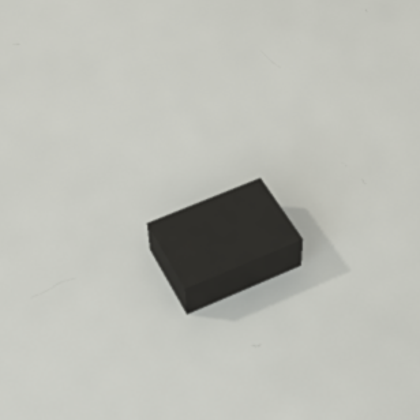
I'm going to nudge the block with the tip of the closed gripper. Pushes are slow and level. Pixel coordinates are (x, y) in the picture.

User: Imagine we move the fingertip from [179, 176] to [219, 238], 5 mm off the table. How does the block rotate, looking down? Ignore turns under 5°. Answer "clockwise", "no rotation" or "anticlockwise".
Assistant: no rotation
